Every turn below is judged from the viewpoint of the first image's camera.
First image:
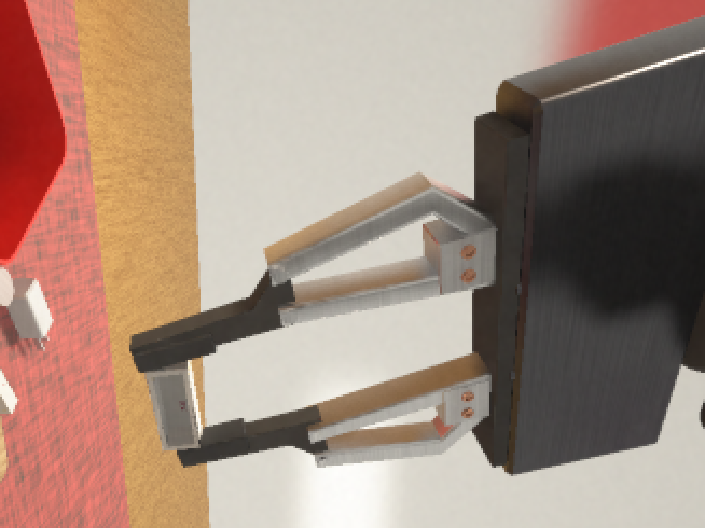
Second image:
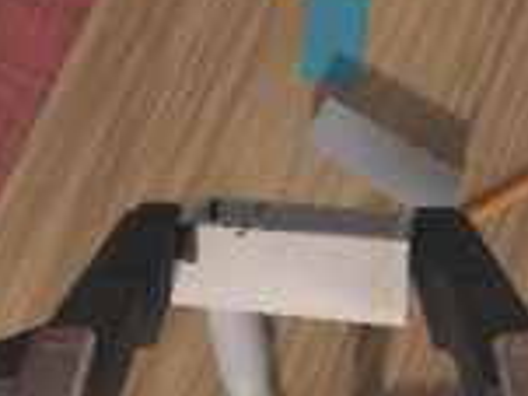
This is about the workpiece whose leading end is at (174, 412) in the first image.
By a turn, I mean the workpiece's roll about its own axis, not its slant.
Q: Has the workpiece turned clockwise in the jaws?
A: yes
